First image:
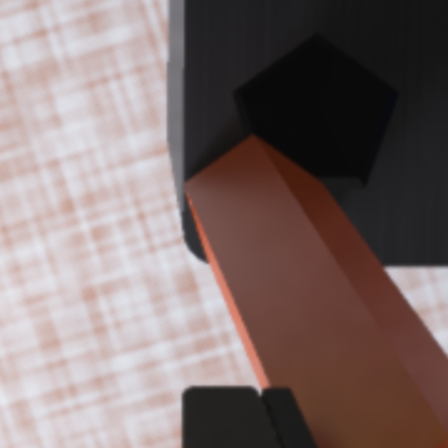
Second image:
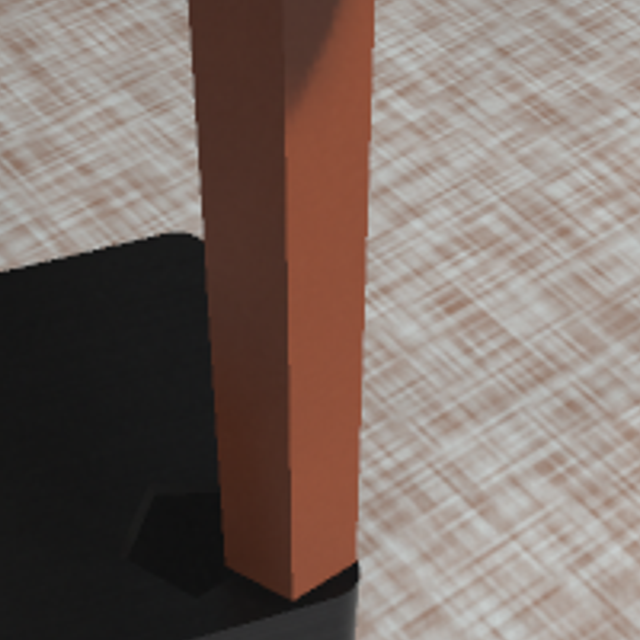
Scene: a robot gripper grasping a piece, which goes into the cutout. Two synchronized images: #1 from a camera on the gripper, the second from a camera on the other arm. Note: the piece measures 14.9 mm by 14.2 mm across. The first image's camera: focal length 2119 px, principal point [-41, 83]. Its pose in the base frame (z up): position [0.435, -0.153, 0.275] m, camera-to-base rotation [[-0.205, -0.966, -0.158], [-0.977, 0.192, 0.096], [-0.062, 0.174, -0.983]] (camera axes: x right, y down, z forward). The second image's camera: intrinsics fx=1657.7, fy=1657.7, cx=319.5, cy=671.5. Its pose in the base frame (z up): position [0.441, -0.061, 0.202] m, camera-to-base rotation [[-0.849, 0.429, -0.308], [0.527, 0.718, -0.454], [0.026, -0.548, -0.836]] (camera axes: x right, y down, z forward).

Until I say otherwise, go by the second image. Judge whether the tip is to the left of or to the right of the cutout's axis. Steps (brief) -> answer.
Tip at [290, 547], cutout at [195, 533]
Gap along the axis ≈ 1.5 mm
Pushed straight in, it lands at [290, 555]
Its miss has a component of 93.6 px right
Scale that way ≈ 8.63 px/mm
Offset = 93.6 / 8.63 = 10.8 mm
Final answer: right
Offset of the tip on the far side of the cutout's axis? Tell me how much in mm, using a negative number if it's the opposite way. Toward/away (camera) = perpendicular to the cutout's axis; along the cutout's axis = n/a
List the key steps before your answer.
The second image: tip at [290, 547], cutout at [195, 533]
The first image: tip at [252, 205], cutout at [315, 119]
Let g be the gap along the axis, d the offset away from the second image's camera, and s the offset to the right in the second image
s ≈ 10.8 mm
In the second image it looks -2.2 mm out along the axis: 0.62 g + 0.79 d - 0.04 s = -2.2
In the first image it looks -10.3 mm across the axis (right is positive): 0.69 d - 0.73 s = -10.3
Solving: g = 1.6 mm, d = -3.5 mm
Final answer: -3.5
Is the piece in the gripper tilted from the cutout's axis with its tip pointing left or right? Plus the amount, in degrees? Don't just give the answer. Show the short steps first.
Tip at [290, 547]
50 mm back along its center line: [284, 189]
If it were straight, that would be at [296, 206]
The difference has a component of 11.1 px left
At about 11.11 px/mm, that's 11.1 / 11.11 = 1.0 mm
Its back end leans asin(1.0 / 50) = 1° that way, so its tip points right
Final answer: right, 1°
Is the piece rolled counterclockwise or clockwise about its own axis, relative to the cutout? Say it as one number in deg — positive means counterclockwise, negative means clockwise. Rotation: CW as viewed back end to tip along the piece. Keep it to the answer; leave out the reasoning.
0
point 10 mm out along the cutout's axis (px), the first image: [325, 137]
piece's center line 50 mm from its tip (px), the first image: [326, 339]
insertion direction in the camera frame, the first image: [0.06, -0.17, 0.98]
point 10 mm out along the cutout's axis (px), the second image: [192, 477]
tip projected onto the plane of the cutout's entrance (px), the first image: [251, 202]
